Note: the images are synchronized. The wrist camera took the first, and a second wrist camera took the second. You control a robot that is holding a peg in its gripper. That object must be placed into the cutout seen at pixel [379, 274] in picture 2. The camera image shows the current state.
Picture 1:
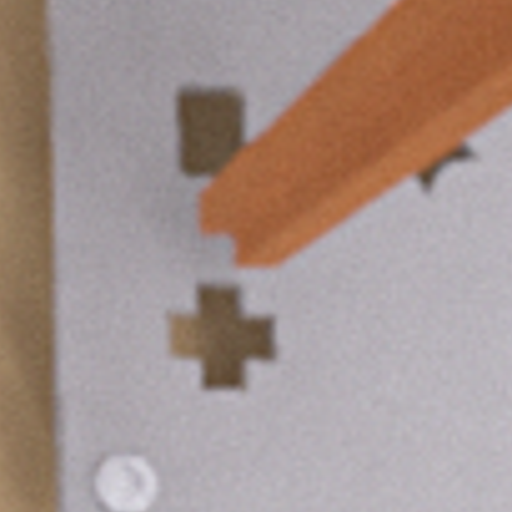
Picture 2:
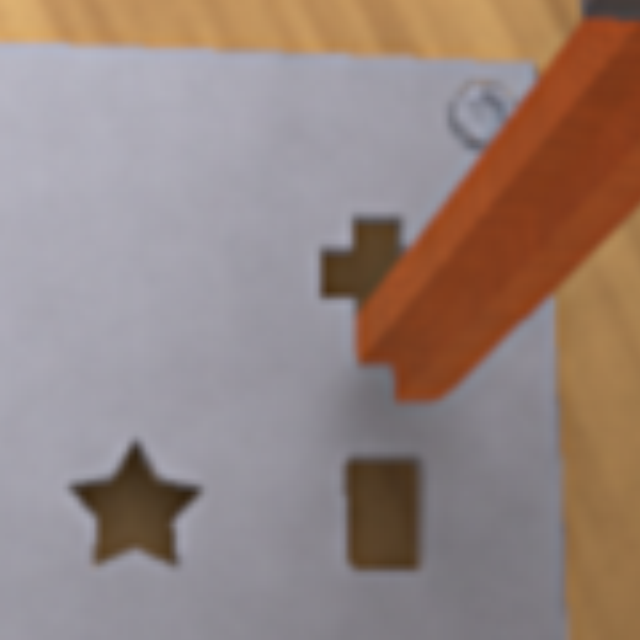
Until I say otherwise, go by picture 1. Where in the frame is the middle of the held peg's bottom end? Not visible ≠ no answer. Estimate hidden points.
(249,217)
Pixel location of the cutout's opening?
(222,336)
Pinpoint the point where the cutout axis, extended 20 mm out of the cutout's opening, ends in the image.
(283,289)
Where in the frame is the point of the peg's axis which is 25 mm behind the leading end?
(336,146)
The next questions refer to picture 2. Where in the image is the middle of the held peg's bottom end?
(412,344)
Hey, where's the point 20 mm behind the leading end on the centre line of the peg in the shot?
(487,260)
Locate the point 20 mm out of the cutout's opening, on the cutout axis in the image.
(442,199)
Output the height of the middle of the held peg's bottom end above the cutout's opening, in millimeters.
10.5 mm
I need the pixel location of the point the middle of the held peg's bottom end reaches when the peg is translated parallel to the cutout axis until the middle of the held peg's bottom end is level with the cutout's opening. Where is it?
(379,375)
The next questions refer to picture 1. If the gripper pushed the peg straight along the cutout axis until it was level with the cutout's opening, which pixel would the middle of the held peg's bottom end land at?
(220,246)
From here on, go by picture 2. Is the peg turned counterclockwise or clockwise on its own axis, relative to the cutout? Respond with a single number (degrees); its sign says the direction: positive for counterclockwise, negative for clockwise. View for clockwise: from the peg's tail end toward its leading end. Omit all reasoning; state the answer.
+0.9
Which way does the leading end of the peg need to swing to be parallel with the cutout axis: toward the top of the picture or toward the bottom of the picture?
up
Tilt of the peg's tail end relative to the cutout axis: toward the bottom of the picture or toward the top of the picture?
up
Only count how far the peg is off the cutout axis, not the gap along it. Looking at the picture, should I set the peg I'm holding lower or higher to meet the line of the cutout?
higher
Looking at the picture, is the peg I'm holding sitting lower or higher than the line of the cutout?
lower
